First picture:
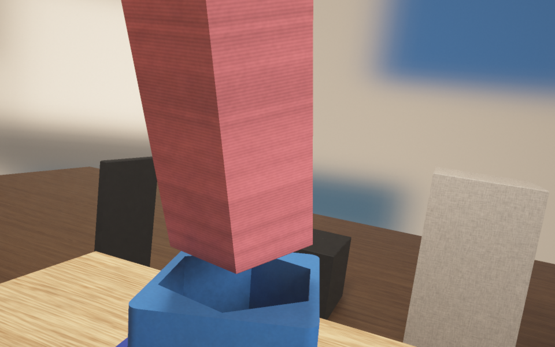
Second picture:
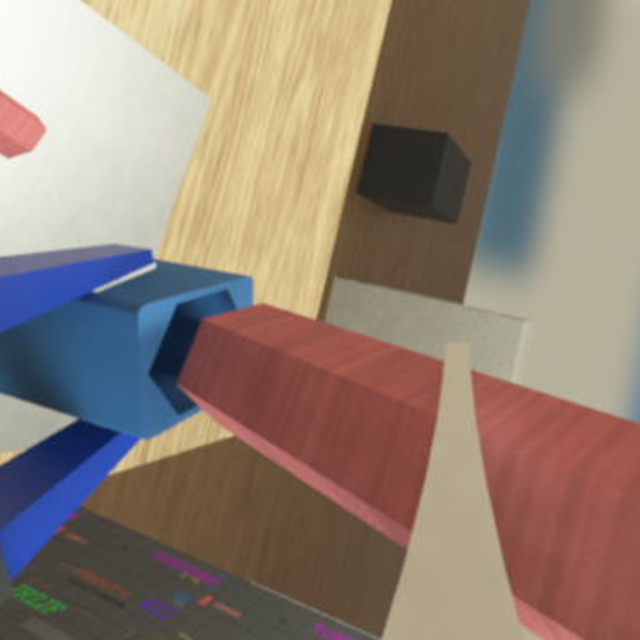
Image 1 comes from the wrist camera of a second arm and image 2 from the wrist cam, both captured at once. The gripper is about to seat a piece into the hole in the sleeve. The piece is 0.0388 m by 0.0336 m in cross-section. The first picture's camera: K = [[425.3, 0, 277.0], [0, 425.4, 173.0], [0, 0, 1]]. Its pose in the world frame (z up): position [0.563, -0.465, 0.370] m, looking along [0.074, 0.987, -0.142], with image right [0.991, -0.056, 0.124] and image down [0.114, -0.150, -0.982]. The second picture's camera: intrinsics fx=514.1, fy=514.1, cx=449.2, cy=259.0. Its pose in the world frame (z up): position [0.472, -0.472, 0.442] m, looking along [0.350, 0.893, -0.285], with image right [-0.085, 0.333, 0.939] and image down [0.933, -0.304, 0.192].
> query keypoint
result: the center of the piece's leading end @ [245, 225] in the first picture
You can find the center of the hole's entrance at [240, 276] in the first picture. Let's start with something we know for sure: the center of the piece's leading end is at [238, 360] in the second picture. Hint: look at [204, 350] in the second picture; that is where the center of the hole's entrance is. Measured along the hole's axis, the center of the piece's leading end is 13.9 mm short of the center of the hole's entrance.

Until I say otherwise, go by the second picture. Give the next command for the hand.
Tilt the piece's rear end 6 deg toward the top of the picture and 21 deg away from the viewer, pivoting on its tip. Twist it 4 deg clockwise, as seen from its rear end. Then slide it straight in.
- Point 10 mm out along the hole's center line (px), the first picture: [242, 239]
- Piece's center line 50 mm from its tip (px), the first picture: [226, 21]
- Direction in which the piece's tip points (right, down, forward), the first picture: [0.04, 0.88, 0.48]
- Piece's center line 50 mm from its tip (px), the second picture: [338, 408]
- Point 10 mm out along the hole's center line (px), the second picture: [229, 356]
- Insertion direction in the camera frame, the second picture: [-0.94, -0.14, 0.30]
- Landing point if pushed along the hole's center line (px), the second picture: [203, 352]
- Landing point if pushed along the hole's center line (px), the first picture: [242, 276]
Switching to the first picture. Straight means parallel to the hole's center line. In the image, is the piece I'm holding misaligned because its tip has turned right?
Yes
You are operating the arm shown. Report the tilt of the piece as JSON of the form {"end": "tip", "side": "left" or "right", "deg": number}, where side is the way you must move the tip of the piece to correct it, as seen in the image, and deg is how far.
{"end": "tip", "side": "left", "deg": 7}
